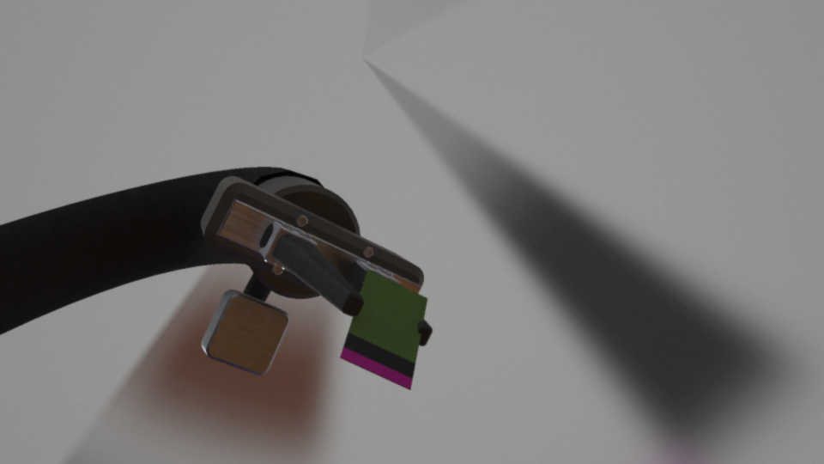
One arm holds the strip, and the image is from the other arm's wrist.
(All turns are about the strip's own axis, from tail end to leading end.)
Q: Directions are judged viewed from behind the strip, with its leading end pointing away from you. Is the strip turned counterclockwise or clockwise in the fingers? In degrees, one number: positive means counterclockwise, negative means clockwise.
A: -8

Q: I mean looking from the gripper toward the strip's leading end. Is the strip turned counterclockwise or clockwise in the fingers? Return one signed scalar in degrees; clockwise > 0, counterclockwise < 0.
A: 8

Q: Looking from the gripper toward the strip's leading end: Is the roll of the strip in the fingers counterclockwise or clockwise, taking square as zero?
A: Clockwise
